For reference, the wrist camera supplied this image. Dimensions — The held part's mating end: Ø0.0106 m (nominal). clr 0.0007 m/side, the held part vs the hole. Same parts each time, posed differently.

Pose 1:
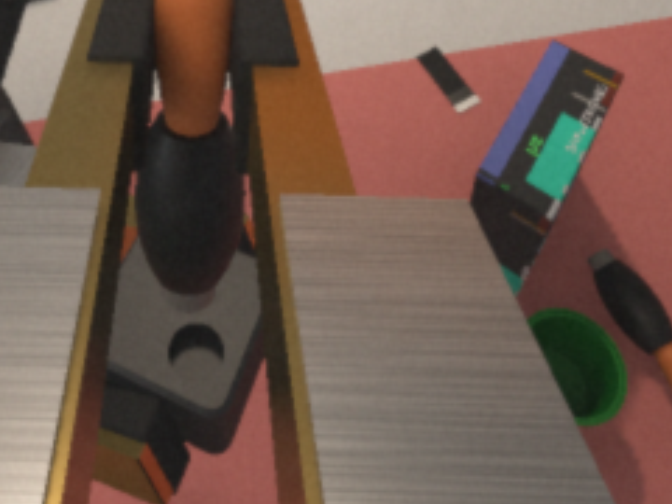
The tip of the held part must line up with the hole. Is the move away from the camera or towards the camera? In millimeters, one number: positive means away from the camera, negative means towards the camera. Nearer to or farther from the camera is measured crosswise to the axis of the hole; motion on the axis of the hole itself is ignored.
4
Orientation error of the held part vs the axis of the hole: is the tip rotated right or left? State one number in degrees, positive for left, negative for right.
5
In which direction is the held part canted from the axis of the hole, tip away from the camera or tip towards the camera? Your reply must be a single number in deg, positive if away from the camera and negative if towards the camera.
-14
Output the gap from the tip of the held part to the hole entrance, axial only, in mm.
28 mm

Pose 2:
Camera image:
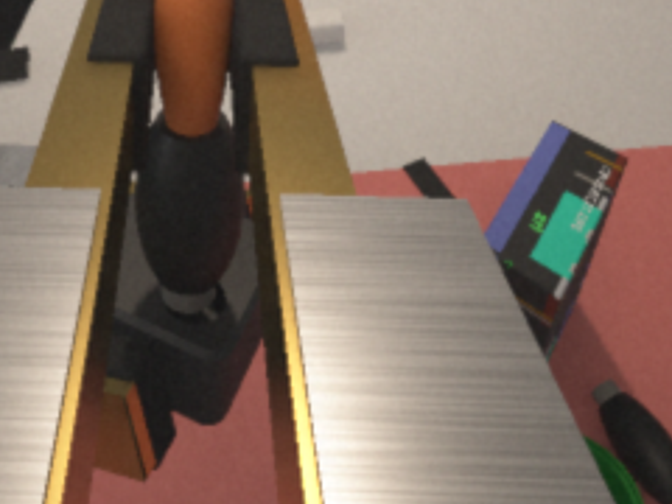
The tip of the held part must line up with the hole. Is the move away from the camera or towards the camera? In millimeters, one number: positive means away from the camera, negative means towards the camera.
-1
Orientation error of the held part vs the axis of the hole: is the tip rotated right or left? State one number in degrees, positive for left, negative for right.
-2
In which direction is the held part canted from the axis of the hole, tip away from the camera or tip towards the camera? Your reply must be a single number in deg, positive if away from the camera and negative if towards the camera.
0
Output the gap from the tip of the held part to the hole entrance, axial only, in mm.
0 mm

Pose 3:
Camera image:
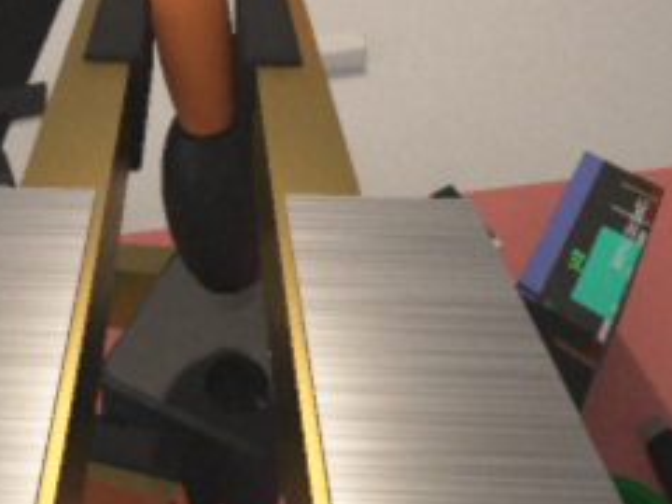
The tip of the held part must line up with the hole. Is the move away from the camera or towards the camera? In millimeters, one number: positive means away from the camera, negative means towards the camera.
-9
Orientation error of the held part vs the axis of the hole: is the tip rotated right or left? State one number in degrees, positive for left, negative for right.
-9
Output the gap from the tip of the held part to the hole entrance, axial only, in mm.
13 mm

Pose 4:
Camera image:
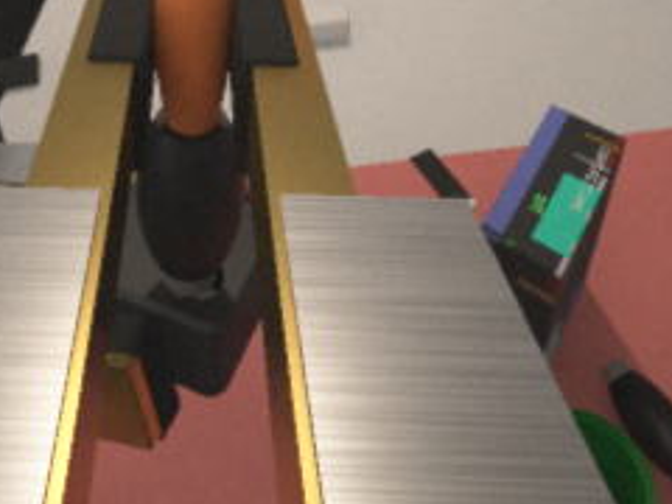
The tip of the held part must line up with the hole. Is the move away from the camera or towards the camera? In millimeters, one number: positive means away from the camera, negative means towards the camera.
1
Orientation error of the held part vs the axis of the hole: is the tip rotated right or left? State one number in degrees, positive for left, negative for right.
0
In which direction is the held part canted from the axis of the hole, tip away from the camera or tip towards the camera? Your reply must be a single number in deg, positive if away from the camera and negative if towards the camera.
5
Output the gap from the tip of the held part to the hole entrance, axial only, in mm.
1 mm

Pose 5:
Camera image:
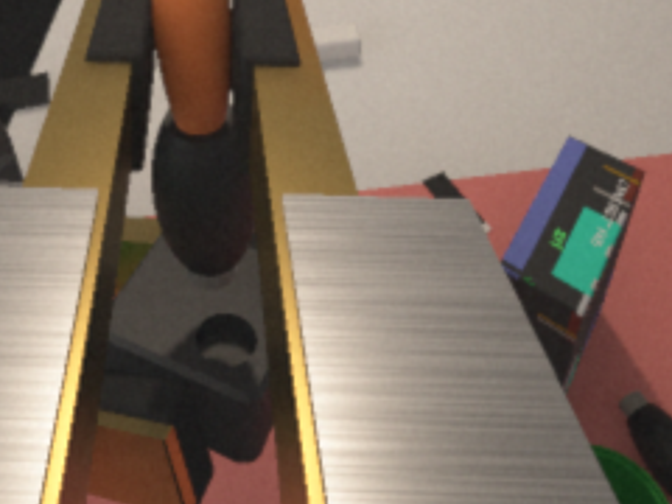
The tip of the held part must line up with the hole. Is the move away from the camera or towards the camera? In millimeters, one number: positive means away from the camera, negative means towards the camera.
-4
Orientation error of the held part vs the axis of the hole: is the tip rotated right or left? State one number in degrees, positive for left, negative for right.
-4
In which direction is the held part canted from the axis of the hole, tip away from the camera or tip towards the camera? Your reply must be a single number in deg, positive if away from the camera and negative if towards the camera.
7
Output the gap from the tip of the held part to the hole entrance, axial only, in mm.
13 mm

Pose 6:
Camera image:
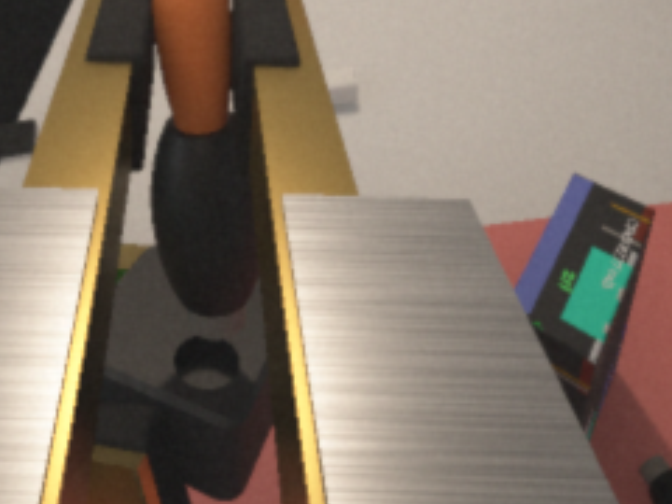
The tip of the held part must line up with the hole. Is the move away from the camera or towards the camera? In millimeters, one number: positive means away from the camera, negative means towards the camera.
0
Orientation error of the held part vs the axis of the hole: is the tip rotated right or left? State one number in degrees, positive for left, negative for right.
-6
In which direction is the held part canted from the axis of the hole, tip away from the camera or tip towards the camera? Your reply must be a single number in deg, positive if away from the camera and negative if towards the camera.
-4
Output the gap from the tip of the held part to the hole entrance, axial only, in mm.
9 mm
